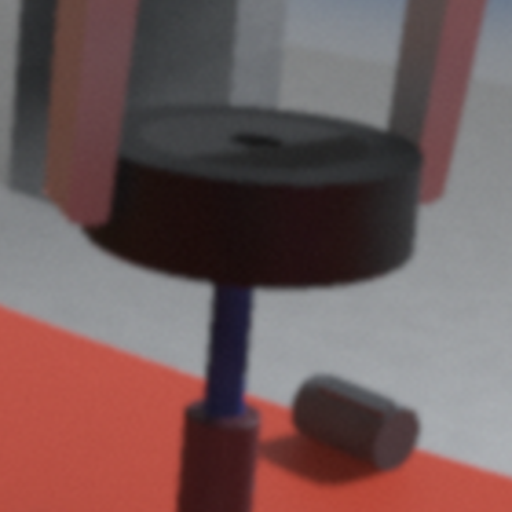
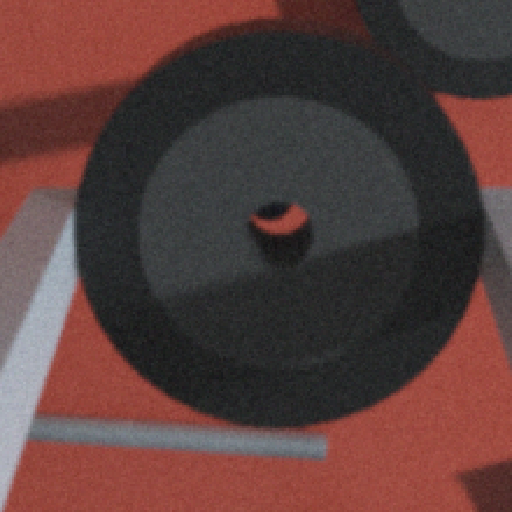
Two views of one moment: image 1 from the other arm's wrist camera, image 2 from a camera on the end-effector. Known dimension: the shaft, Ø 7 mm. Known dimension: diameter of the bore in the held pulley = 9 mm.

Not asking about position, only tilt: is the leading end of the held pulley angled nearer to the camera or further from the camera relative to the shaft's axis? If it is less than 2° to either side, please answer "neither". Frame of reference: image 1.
neither

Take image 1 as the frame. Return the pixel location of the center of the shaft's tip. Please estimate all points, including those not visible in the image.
(237, 247)

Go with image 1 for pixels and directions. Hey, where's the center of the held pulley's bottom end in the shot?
(246, 238)

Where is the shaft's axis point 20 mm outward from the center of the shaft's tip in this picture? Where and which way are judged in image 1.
(247, 128)

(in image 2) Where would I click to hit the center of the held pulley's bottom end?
(279, 203)

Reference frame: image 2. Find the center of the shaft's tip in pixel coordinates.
(269, 198)

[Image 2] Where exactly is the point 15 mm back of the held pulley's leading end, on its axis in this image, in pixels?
(279, 231)

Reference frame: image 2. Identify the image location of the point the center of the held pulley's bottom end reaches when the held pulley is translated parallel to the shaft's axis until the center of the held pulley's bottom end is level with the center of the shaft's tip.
(279, 200)

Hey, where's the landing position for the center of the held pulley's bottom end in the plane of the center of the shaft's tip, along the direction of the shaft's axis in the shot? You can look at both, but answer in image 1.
(246, 247)

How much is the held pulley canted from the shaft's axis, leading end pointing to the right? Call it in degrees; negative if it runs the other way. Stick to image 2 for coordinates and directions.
0
